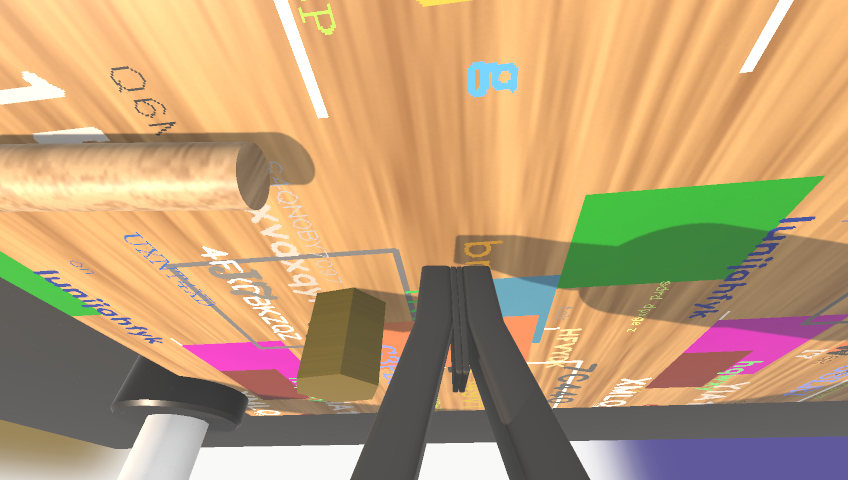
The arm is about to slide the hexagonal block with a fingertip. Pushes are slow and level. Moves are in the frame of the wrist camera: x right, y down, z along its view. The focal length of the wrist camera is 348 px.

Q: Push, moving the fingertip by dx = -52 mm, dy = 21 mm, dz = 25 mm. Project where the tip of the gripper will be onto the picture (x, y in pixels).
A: [330, 321]

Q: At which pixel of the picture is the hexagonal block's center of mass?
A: [344, 345]

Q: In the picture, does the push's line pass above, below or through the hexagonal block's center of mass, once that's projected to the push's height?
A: Above it

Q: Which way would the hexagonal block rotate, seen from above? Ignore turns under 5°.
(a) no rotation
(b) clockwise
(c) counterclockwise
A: c

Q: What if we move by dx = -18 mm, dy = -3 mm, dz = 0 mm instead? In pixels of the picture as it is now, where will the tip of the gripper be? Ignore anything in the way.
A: [404, 270]
